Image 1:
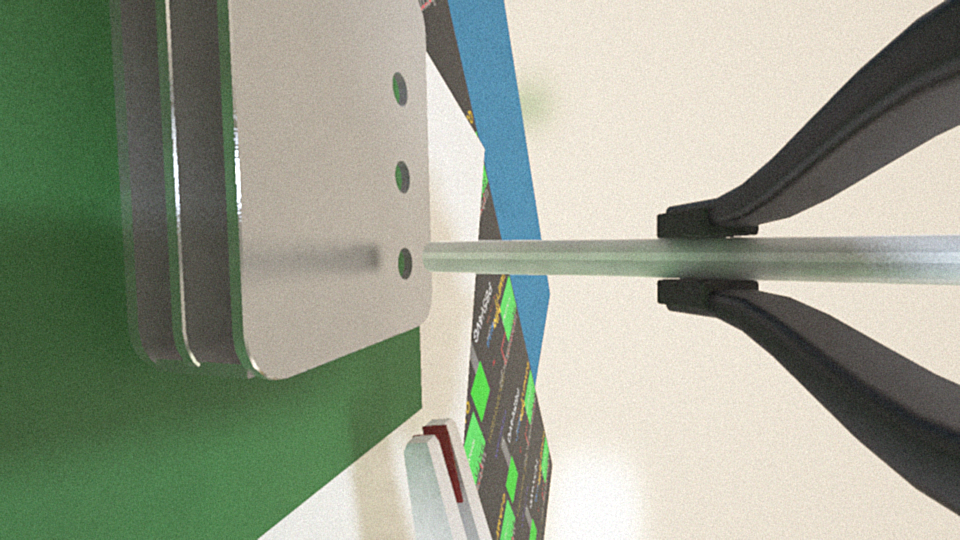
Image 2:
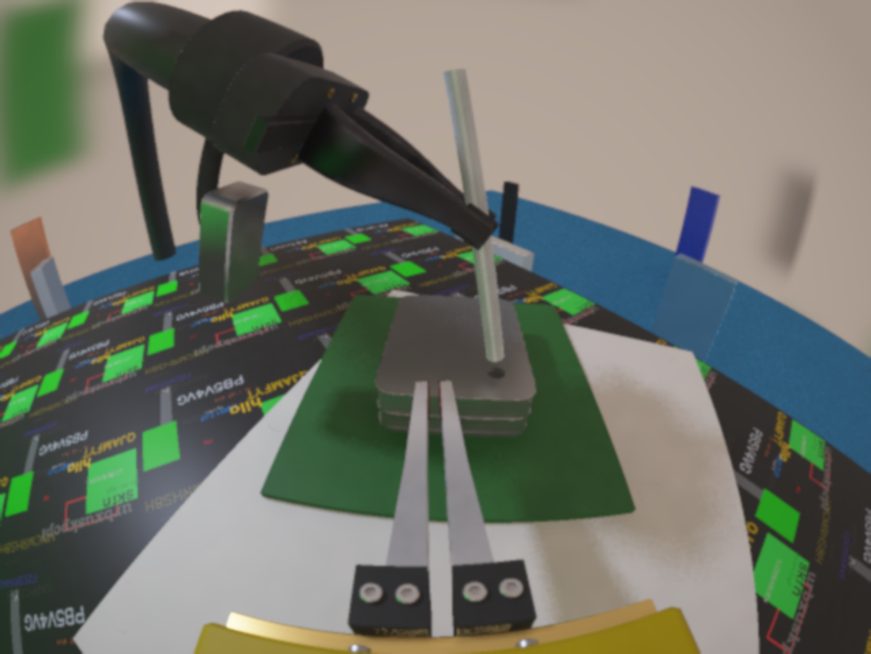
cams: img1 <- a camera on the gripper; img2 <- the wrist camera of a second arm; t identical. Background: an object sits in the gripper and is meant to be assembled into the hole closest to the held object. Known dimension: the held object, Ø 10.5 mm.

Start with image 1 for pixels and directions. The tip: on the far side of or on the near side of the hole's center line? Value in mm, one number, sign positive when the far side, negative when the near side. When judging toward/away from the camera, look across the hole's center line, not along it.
-1.8
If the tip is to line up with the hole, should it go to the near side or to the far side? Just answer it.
far side
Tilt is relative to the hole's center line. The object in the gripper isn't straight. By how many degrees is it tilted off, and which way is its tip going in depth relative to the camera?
12°, tip away from the camera
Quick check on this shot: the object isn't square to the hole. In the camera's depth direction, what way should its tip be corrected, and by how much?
Toward the camera, 12°
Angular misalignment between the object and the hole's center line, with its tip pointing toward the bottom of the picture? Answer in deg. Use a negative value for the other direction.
-1
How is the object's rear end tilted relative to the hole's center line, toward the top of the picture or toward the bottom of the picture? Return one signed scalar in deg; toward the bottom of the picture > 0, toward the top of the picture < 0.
1
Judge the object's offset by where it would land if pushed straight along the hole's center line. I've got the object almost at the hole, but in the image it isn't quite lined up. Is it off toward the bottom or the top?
top
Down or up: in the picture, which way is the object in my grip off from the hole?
up
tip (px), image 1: (431, 256)
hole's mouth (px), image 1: (405, 263)
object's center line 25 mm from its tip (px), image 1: (497, 257)
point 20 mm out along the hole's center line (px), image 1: (458, 263)
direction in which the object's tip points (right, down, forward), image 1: [-0.87, -0.02, 0.50]
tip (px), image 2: (495, 356)
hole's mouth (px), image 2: (496, 372)
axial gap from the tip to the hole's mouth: 10.8 mm
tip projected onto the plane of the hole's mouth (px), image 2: (493, 370)
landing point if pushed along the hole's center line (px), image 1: (402, 257)
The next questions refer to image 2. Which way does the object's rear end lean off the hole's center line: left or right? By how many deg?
left, 12°
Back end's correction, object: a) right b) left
a
